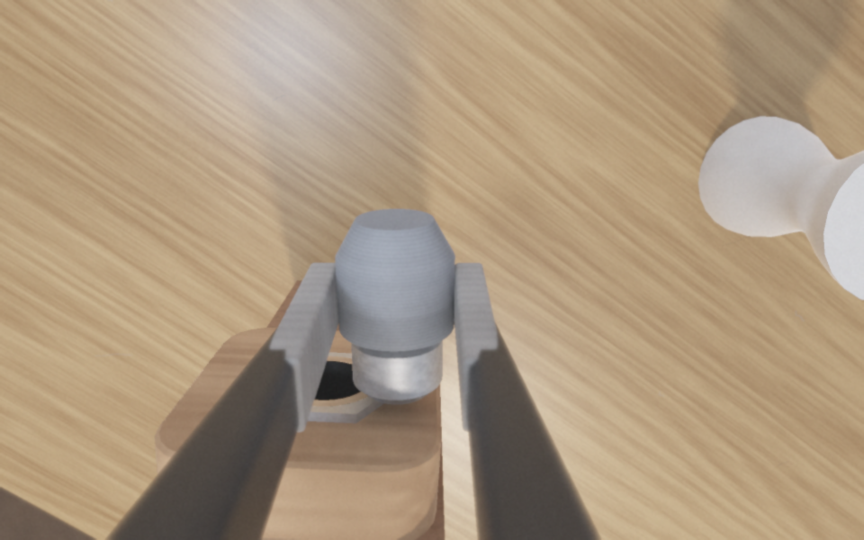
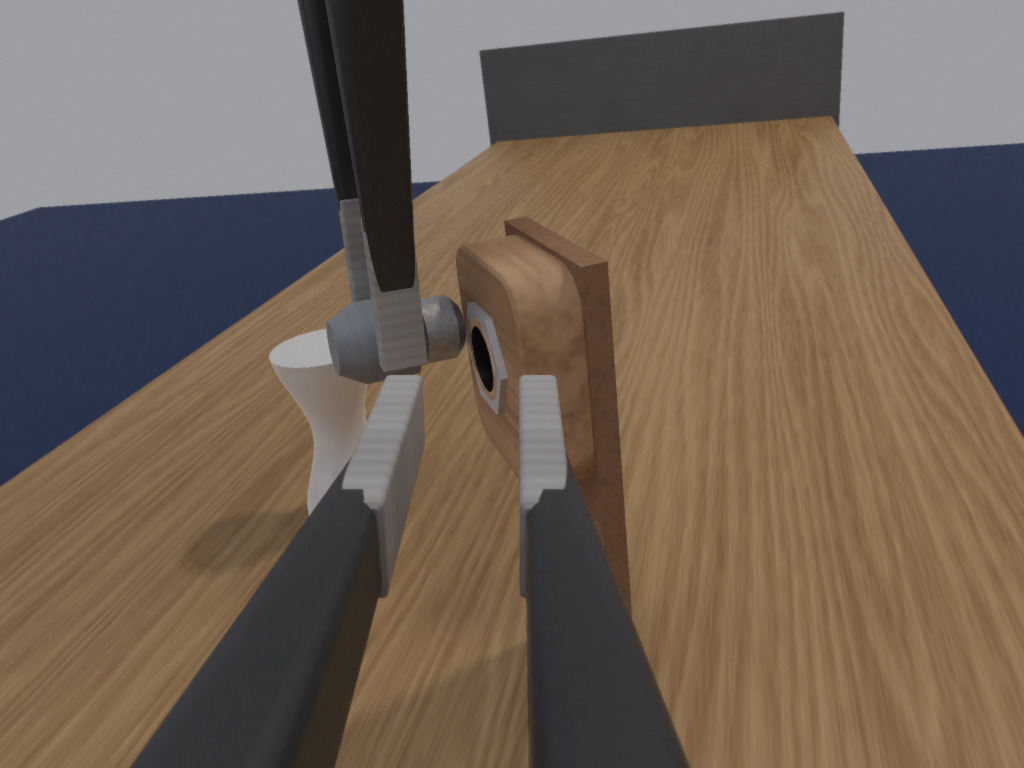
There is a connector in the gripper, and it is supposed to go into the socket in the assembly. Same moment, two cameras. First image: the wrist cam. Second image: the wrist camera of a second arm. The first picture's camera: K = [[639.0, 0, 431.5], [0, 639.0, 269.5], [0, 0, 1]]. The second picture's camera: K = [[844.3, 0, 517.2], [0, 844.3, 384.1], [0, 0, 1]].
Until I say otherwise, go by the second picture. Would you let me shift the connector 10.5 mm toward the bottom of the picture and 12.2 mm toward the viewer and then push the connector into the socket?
No. Swing the connector's rear end 4.3 degrees away from the viewer, pivoting on its tip. Then make that move, and push it straight in.
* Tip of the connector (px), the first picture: (398, 387)
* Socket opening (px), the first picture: (326, 379)
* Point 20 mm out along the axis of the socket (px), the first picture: (327, 288)
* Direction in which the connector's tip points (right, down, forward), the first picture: [0.00, 0.94, 0.35]
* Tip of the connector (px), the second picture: (458, 324)
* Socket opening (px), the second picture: (482, 359)
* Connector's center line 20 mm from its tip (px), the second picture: (388, 338)
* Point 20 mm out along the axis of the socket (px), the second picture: (409, 376)
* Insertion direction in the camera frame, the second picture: [0.94, -0.23, 0.26]
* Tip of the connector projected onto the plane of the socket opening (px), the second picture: (463, 323)
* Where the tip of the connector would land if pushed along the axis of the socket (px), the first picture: (397, 395)

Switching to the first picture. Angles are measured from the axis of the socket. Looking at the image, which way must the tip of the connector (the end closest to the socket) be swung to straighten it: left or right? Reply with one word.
left

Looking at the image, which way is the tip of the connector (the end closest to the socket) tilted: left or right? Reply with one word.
right
